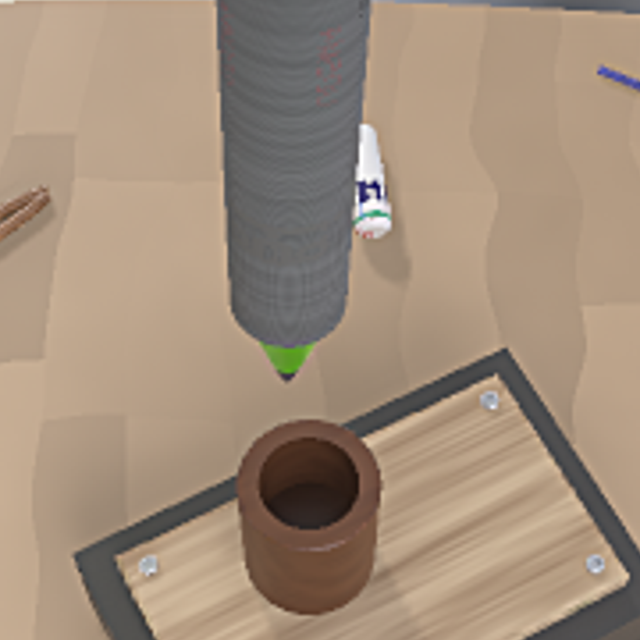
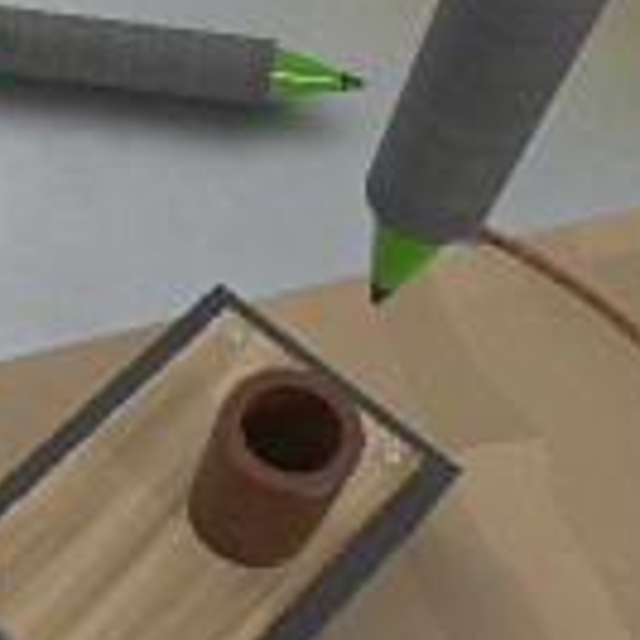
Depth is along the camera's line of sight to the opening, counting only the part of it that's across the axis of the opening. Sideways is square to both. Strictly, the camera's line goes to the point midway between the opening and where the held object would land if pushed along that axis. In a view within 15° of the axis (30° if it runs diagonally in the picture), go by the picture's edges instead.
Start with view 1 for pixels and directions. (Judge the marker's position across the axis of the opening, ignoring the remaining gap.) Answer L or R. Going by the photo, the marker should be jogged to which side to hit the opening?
R
